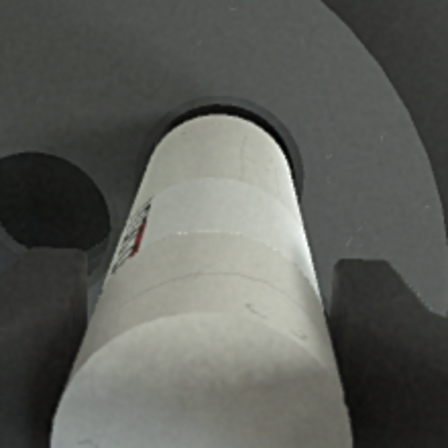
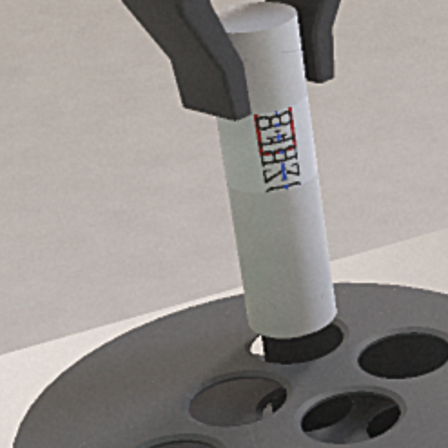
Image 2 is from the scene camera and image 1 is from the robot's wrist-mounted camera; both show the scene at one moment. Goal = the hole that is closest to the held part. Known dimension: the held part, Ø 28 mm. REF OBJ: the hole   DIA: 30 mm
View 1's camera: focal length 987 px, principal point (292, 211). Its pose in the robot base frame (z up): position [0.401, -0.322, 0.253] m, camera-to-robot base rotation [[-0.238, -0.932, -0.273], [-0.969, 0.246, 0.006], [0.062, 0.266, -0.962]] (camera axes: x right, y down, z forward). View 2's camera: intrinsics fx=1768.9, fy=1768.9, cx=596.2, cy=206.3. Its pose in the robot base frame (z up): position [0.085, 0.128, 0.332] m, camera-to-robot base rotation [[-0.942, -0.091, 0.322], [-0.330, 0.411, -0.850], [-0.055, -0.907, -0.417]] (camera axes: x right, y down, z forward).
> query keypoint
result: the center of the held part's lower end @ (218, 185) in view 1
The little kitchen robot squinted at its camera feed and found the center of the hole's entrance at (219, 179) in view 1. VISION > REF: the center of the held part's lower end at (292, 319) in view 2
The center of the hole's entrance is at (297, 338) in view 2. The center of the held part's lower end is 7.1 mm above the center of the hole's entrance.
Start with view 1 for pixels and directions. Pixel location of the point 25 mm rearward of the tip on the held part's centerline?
(216, 221)
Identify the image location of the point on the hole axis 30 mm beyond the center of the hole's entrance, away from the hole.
(218, 220)
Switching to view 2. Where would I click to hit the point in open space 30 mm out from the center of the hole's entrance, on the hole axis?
(285, 255)
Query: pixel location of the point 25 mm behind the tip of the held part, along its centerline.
(282, 249)
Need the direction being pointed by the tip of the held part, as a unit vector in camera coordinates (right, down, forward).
[0.06, 0.90, 0.42]
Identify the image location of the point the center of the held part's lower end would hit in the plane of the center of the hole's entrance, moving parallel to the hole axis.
(295, 338)
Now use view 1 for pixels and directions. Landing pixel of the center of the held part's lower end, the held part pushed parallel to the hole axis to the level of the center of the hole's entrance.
(219, 177)
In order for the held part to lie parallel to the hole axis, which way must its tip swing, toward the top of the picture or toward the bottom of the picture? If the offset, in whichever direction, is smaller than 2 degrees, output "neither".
neither
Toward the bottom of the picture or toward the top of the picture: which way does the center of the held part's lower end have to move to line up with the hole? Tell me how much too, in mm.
0 mm
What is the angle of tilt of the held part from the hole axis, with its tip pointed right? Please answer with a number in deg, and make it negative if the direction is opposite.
+0.3
